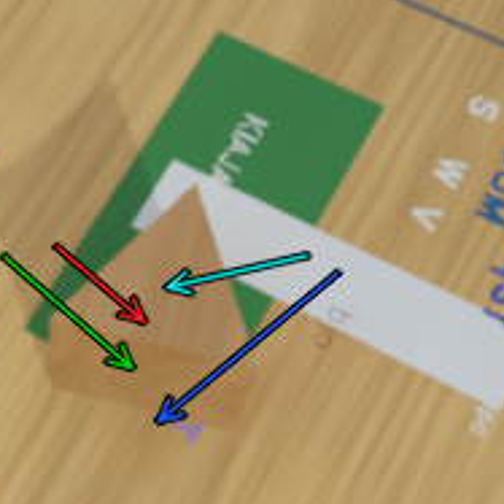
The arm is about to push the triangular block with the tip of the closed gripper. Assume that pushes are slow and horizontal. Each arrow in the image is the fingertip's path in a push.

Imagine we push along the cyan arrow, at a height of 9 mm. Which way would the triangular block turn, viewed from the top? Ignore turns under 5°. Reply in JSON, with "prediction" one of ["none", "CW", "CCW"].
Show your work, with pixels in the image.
The push goes from [307, 255] to [167, 287].
In the image, it goes mostly left.
The center of mass is at [161, 325]. Projected to the push's height, it's at [158, 346].
The push's line passes above the center of mass.
Pushing left, above the center of mass, turns it counterclockwise.
Answer: {"prediction": "CCW"}
